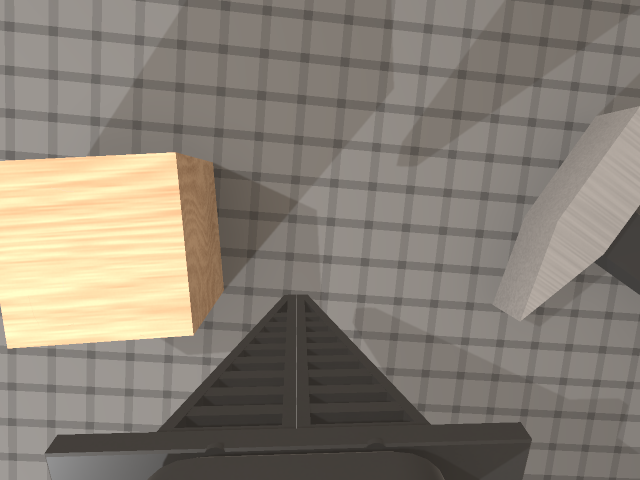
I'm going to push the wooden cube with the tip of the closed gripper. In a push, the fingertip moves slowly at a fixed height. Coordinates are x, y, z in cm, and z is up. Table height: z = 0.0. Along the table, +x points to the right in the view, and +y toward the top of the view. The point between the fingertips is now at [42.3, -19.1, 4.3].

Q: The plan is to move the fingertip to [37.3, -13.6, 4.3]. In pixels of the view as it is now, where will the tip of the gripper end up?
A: [165, 170]

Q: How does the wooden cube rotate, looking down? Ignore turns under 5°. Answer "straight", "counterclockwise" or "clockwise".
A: counterclockwise

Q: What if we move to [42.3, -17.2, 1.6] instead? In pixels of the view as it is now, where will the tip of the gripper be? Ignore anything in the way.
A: [295, 248]

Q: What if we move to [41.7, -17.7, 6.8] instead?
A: [276, 288]

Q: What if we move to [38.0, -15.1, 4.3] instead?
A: [186, 208]

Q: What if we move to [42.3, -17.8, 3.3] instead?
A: [296, 269]

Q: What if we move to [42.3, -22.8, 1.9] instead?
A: [296, 365]
